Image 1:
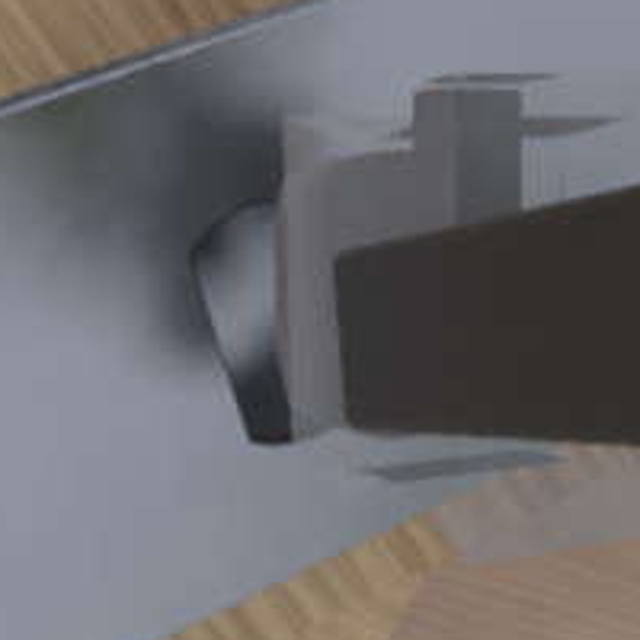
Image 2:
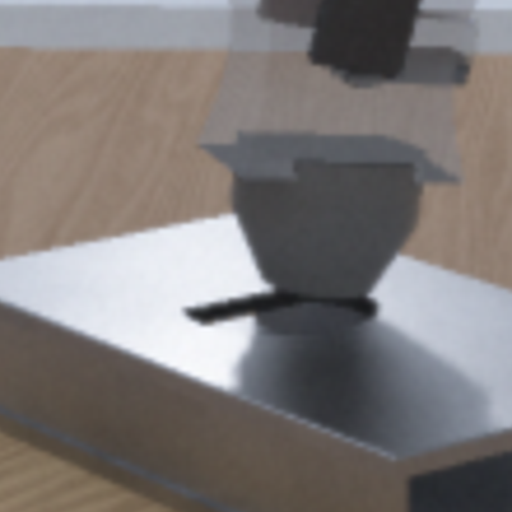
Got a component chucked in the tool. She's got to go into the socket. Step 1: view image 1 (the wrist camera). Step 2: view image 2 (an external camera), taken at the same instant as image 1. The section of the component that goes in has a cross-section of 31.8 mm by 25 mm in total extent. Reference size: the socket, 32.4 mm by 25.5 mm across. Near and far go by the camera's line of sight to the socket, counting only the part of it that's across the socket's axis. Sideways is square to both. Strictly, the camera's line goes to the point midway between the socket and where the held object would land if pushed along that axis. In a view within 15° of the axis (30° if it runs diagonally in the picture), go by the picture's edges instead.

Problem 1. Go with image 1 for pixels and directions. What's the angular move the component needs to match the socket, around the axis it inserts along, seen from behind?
19 degrees counterclockwise
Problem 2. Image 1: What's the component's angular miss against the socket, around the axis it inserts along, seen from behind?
19 degrees clockwise
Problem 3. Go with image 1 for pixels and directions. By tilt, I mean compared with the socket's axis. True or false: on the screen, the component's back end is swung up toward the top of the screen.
True
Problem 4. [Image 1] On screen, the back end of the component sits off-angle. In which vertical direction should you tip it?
Down
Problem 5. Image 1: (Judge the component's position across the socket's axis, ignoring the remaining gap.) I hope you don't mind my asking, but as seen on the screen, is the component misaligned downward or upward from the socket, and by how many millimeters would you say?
Upward, 6.0 mm
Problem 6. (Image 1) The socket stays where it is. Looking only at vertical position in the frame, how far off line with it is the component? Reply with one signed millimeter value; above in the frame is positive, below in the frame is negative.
+6.0 mm
